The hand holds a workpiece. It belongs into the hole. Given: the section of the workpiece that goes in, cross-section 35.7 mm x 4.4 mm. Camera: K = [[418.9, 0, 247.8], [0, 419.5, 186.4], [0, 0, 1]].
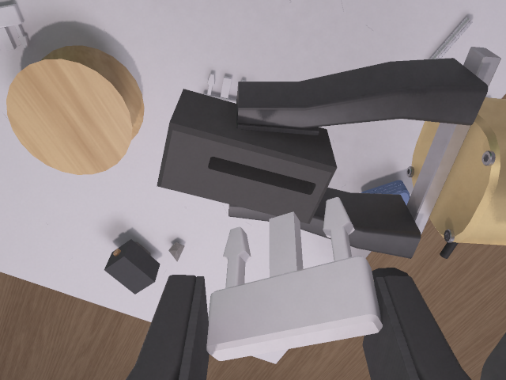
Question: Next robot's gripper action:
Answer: Swing the workpiece's rear end 10 degrees closer to the camera, pivoting on its leading end. Twist it 43 degrees clockwise, as seen from its rear end. Move the workpiece 6.2 mm left and 3.4 mm farther from the camera. Then guide it straight in.

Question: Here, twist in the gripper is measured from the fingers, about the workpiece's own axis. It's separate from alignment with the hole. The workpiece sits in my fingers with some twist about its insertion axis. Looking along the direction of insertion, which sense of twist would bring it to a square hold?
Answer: Clockwise

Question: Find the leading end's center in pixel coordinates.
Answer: (284,218)

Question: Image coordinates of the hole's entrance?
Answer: (262,176)

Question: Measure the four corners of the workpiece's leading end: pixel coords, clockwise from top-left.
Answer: (229,229), (338,196), (344,206), (236,238)

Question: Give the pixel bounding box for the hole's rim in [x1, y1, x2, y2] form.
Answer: [207, 155, 316, 195]

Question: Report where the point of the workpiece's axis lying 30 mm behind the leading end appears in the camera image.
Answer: (288,322)

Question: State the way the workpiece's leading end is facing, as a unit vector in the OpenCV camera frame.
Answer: [0.03, -0.71, 0.70]

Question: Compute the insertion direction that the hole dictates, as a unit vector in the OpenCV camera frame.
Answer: [0.03, -0.57, 0.82]

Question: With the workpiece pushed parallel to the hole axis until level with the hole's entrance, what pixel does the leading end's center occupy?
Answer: (281,166)
